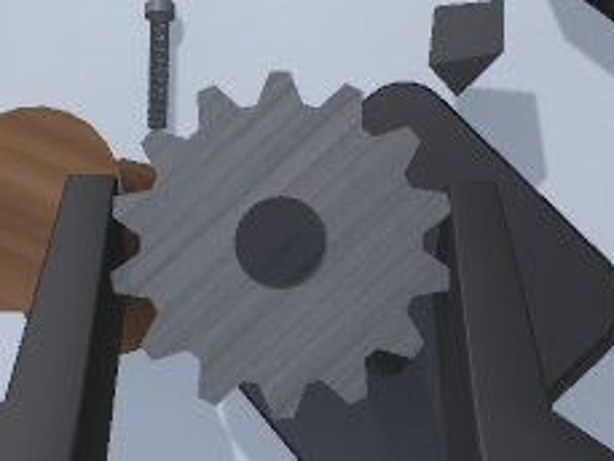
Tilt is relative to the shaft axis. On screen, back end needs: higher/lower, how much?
Higher, 14°

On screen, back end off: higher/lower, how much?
Lower, 14°

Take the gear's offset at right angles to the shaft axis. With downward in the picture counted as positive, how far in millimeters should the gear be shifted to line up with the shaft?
+1 mm

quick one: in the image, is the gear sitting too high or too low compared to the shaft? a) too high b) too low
a

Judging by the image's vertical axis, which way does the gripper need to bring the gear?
Down

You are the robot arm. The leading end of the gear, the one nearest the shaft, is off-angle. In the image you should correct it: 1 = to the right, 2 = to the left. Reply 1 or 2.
1

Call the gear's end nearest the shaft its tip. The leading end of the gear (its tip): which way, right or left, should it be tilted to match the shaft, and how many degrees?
Right, 13°
